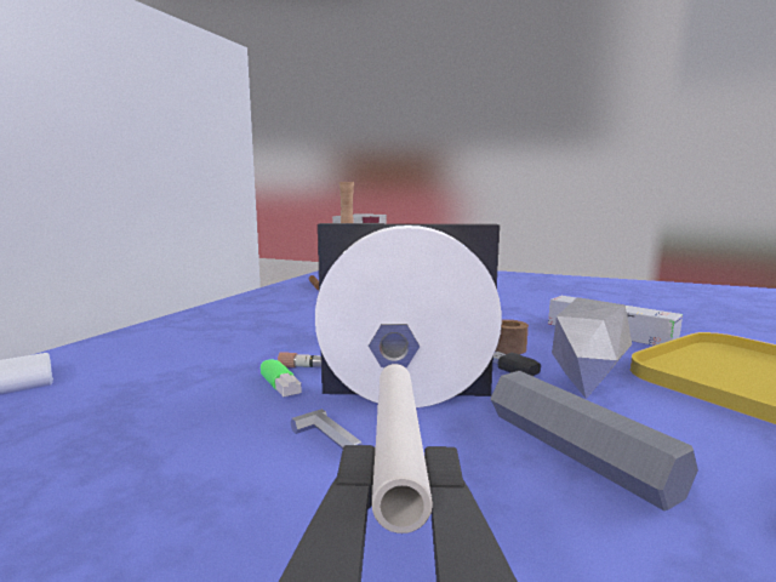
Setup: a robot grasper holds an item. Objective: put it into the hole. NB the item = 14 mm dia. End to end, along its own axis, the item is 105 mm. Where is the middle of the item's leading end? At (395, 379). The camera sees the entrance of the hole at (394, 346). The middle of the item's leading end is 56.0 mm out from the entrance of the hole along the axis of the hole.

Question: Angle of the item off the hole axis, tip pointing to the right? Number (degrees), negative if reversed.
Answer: -1
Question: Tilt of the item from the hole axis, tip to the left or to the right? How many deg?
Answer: Left, 1°
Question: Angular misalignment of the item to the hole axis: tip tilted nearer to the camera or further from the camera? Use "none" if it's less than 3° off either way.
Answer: Further
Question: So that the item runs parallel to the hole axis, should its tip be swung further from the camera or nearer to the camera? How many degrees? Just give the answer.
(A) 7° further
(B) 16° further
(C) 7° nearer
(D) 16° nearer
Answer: C
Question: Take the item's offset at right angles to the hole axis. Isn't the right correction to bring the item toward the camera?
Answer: No
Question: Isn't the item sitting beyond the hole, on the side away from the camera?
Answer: No
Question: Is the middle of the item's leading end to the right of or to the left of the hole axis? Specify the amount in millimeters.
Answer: Right, 0.9 mm
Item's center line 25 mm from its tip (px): (396, 396)
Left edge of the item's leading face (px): (379, 379)
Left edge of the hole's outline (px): (381, 346)
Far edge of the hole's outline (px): (393, 358)
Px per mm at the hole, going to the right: 1.8
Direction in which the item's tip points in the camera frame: [0.00, -0.09, 1.00]
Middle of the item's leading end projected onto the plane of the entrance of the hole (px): (395, 340)
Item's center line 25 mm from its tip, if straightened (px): (394, 403)
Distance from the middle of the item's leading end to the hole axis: 3.5 mm
